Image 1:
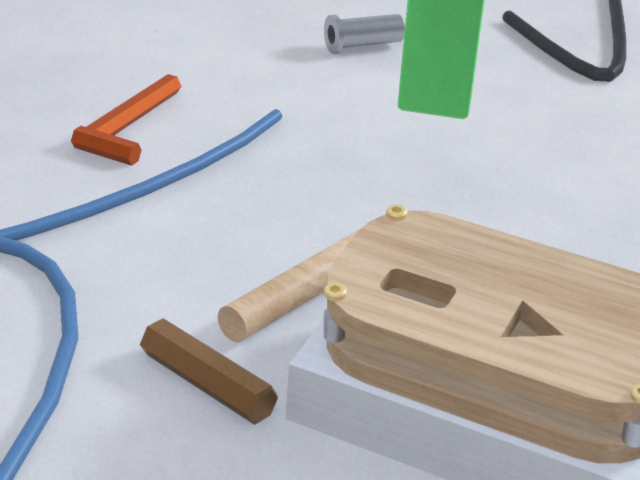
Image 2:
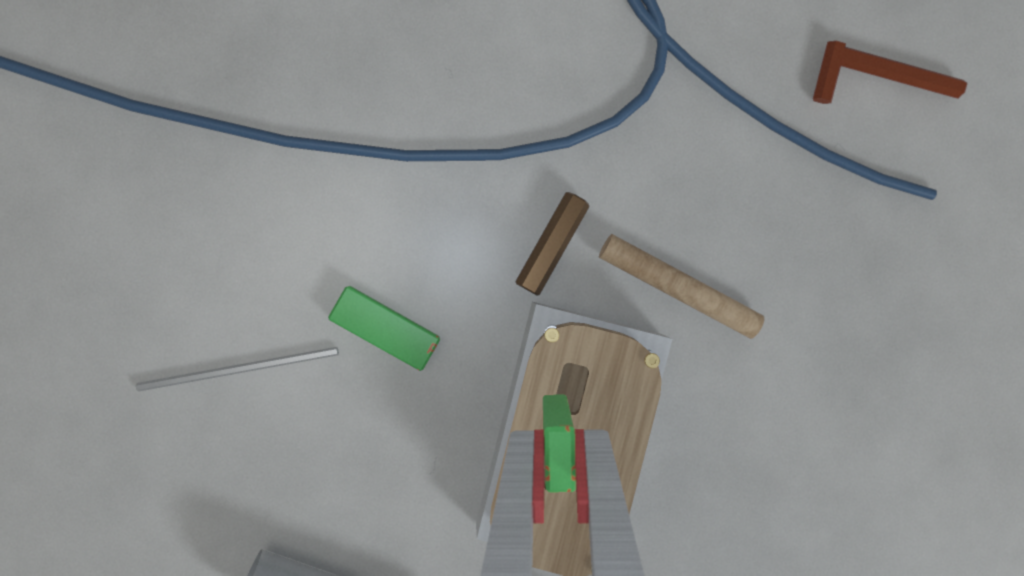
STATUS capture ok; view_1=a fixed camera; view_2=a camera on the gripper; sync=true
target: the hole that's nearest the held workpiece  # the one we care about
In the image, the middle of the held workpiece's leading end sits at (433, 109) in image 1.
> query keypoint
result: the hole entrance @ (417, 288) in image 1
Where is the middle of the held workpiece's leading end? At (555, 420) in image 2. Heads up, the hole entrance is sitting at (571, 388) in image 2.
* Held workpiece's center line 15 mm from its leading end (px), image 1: (441, 42)
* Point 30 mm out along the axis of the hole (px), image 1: (425, 180)
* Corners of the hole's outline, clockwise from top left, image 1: (392, 266), (459, 287), (444, 310), (376, 288)
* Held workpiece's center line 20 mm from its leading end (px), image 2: (557, 438)
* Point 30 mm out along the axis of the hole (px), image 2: (573, 403)
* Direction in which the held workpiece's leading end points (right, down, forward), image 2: [0.03, -0.05, 1.00]
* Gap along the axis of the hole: 51 mm
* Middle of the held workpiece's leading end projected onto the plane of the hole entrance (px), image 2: (555, 392)
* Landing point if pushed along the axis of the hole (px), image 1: (419, 303)
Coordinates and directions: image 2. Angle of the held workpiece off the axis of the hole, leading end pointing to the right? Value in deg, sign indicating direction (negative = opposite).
-2
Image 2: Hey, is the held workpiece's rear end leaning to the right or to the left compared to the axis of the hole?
Right
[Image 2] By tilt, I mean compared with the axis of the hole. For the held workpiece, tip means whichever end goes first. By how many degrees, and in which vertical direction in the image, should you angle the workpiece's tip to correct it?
2° down
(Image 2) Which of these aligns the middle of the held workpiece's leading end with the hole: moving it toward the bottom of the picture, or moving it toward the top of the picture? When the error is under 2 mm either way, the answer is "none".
none
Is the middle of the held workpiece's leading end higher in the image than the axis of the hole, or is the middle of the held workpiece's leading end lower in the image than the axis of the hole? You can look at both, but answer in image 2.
Lower
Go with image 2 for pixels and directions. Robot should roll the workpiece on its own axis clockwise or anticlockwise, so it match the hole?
clockwise
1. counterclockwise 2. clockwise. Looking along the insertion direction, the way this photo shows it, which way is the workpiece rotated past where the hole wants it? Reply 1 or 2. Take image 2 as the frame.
1
